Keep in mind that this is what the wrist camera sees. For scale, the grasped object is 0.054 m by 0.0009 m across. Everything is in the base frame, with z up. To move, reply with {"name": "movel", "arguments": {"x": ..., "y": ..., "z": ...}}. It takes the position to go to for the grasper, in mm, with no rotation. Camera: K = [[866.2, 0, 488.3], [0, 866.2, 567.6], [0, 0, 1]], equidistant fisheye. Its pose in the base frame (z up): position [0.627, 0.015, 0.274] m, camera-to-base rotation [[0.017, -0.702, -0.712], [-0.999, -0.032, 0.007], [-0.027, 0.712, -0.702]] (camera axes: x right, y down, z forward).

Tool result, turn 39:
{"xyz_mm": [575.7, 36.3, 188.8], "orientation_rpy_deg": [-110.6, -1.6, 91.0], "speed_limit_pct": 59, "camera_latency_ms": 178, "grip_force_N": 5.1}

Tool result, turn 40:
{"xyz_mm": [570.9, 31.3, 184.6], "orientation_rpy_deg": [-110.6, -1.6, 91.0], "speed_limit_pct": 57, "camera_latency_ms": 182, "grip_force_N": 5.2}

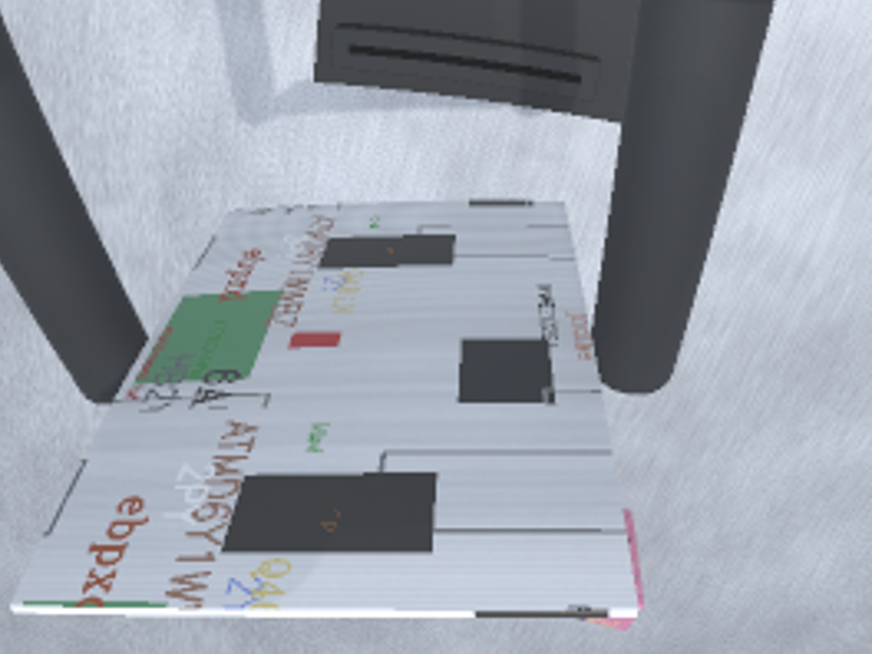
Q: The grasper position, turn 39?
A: [575.7, 36.3, 188.8]
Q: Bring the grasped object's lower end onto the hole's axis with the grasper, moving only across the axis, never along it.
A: {"name": "movel", "arguments": {"x": 577.8, "y": 24.1, "z": 184.6}}
